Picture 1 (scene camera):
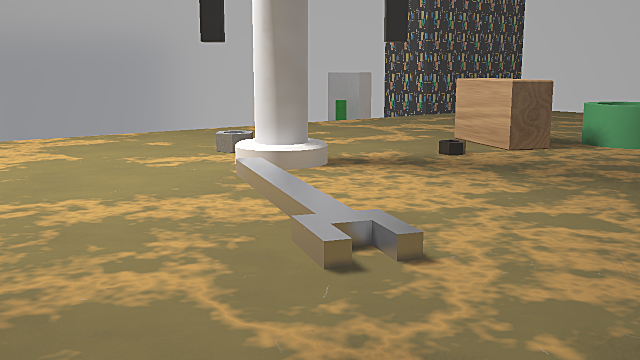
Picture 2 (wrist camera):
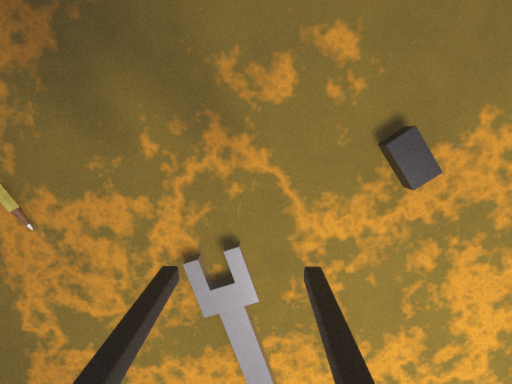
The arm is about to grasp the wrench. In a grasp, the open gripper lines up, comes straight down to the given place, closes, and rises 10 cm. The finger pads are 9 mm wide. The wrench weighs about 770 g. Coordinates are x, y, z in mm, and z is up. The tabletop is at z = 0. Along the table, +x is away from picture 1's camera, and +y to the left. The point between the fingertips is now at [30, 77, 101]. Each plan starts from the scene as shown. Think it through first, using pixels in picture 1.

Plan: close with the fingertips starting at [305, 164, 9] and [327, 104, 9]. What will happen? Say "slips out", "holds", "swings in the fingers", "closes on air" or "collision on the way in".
Open fingertips: [210, 165] and [282, 161]
Their height above the table: 9 mm
Way in: clear.
The fingers overlap it by 4 mm from their tips.
Width at the pads: 22 mm
Once gripped, the pads press on it head-on.
Weight: about 770 g
Center of mass: [297, 198], 146 mm horizontally from the middle of where it's gripped
That's more twist than the pads can resist.
Answer: swings in the fingers

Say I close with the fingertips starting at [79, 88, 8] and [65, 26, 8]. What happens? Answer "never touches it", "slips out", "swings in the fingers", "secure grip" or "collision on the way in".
Open fingertips: [285, 236] and [414, 244]
Their height above the table: 8 mm
Way in: a finger hits the wrench at [423, 232].
Answer: collision on the way in

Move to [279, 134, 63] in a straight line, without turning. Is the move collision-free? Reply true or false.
Path of the gripper's tip: [304, 41] to [241, 103]
Height above the table: 101 mm to 63 mm
Nothing is in the way.
Answer: true

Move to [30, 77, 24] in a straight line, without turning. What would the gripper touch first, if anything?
Path of the gripper's tip: [304, 41] to [305, 230]
Height above the table: 101 mm to 24 mm
Nothing is in the way.
Answer: Nothing
